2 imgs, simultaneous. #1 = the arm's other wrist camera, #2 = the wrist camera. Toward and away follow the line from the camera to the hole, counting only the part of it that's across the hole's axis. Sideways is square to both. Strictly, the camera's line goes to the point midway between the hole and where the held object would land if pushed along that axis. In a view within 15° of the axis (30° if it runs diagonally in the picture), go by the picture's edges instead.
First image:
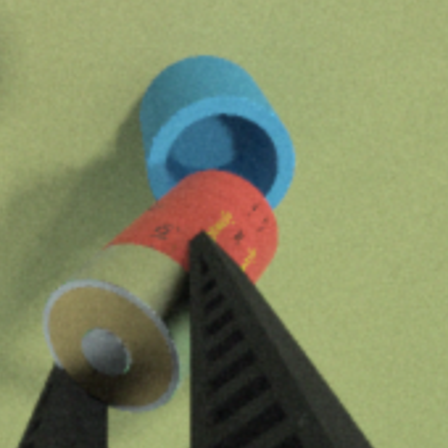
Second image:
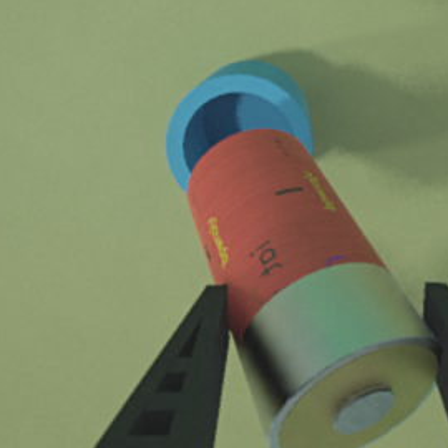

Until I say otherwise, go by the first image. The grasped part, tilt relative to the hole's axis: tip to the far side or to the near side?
Far side
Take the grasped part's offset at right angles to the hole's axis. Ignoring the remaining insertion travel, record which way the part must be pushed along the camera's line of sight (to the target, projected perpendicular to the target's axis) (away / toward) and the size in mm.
Toward, 1.7 mm
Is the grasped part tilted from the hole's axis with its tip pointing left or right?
Right
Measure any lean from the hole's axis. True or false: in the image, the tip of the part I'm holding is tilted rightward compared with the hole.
True
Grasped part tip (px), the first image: [221, 226]
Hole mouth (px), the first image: [222, 167]
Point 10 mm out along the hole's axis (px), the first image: [227, 181]
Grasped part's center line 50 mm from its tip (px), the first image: [133, 322]
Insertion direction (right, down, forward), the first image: [-0.03, -0.58, 0.81]
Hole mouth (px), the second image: [239, 147]
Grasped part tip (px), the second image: [250, 182]
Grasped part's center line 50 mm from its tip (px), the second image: [334, 349]
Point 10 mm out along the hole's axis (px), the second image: [236, 156]
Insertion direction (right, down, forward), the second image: [-0.02, -0.19, 0.98]
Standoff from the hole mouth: 31.8 mm
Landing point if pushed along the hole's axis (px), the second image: [258, 150]
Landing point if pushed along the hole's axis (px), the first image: [206, 178]
